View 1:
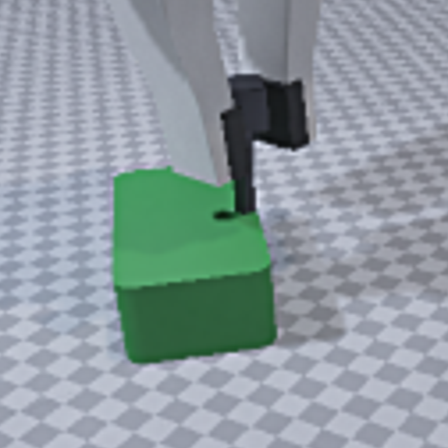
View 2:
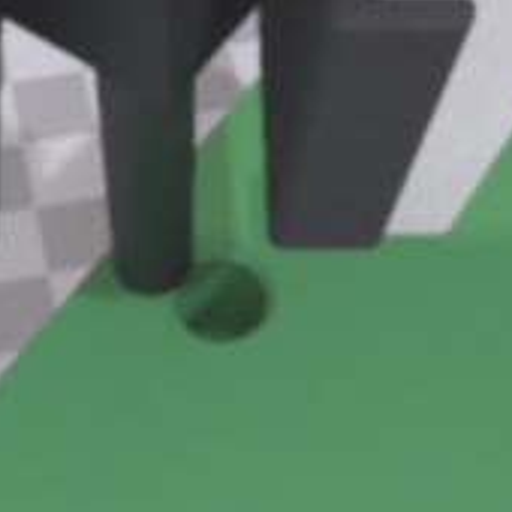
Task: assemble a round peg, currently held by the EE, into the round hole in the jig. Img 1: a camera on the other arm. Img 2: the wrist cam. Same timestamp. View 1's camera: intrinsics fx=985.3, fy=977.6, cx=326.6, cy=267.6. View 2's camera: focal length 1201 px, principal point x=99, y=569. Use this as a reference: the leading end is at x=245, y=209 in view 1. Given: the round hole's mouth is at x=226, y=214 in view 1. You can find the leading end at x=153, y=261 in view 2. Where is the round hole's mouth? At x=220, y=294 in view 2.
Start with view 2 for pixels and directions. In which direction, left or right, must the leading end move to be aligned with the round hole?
Right

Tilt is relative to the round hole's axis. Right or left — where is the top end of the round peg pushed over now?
It is pushed over to the left.

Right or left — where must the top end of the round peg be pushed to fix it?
It must be pushed to the right.

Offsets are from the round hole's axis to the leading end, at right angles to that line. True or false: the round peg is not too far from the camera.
False

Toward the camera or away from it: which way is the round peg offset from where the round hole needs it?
Away

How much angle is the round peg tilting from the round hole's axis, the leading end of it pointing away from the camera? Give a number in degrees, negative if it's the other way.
-1
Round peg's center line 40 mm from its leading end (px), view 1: x=240, y=83
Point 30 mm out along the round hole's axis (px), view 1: x=216, y=121
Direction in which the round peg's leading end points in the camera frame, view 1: [-0.01, 0.87, 0.49]
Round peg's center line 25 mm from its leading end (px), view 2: x=142, y=15
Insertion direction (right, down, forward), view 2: [0.02, 0.32, 0.95]
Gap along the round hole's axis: 0 mm
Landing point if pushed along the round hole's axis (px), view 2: x=153, y=263
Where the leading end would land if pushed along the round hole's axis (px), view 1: x=245, y=210
